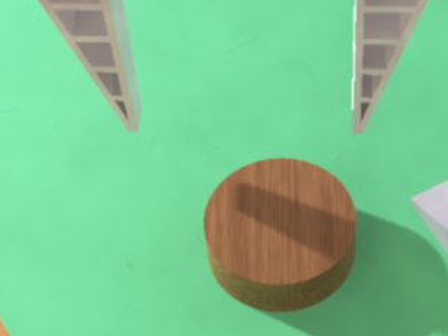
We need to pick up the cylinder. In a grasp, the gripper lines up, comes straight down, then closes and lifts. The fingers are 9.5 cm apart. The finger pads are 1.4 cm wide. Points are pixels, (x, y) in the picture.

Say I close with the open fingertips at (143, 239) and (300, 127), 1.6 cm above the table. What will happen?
It slips out as the fingers close.
